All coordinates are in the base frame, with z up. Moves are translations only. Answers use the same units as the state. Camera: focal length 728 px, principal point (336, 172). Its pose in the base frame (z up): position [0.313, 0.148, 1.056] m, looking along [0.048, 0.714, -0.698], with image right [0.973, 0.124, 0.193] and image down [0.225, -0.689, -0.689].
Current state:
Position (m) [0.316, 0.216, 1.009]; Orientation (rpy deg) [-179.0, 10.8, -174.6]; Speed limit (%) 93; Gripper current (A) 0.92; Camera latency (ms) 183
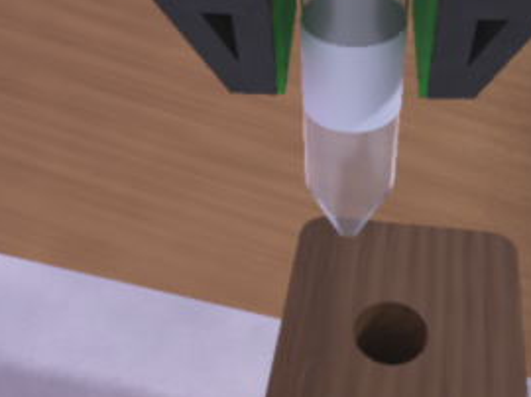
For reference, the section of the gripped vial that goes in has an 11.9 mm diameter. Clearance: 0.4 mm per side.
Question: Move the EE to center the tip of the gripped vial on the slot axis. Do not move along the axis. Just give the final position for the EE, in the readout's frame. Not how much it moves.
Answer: [0.324, 0.217, 1.010]
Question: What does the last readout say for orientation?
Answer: [-179.0, 10.8, -174.6]
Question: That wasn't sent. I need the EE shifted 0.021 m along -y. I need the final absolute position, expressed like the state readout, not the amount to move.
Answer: [0.316, 0.195, 1.009]
